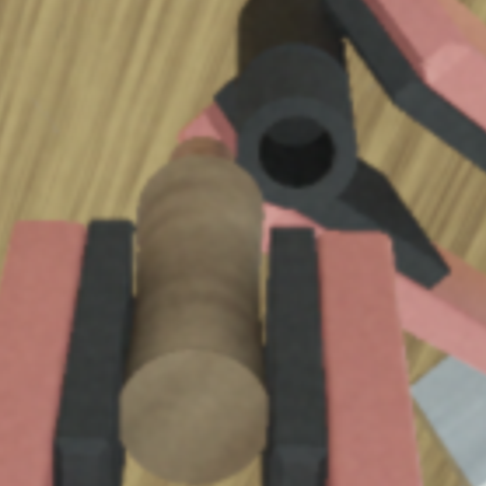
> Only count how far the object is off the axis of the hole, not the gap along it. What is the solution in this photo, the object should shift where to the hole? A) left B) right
B
